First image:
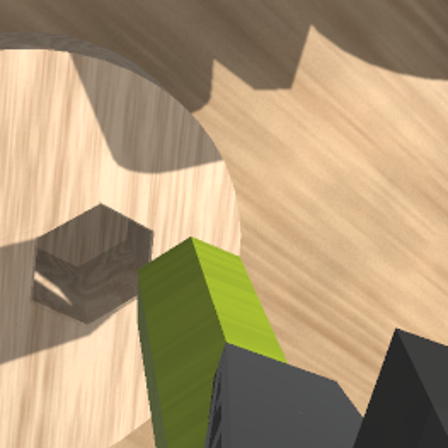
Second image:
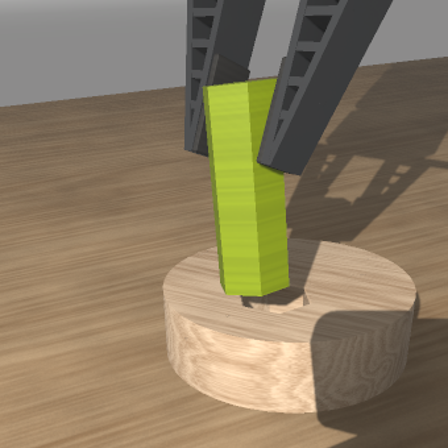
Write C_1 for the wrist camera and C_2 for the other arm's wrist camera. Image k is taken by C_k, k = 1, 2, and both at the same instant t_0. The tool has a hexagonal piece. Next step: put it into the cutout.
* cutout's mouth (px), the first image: [93, 266]
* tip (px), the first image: [189, 288]
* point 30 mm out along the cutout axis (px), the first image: [114, 354]
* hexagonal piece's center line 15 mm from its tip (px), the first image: [204, 340]
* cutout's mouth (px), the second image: [274, 296]
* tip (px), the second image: [254, 285]
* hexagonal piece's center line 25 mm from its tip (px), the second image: [248, 210]
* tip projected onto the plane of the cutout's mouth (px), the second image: [253, 316]
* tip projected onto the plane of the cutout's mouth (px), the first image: [175, 261]
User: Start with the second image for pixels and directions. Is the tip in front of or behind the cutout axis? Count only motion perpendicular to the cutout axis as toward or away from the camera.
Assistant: in front
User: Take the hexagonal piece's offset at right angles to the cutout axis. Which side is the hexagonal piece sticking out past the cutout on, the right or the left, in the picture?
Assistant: left
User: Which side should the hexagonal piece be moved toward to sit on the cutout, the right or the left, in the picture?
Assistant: right
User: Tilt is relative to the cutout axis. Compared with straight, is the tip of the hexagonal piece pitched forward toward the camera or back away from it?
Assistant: The tip is pitched forward toward the camera.
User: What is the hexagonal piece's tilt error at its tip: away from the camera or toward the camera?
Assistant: The tip is off by 6° toward the camera.
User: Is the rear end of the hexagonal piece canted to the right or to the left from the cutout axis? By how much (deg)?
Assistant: 5° left
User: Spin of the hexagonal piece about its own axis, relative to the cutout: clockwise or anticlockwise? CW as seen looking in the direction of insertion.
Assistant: anticlockwise
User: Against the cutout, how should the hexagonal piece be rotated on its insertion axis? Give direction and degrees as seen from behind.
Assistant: Clockwise 6°
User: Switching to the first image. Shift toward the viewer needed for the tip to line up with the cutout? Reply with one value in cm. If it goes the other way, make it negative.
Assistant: +0.7
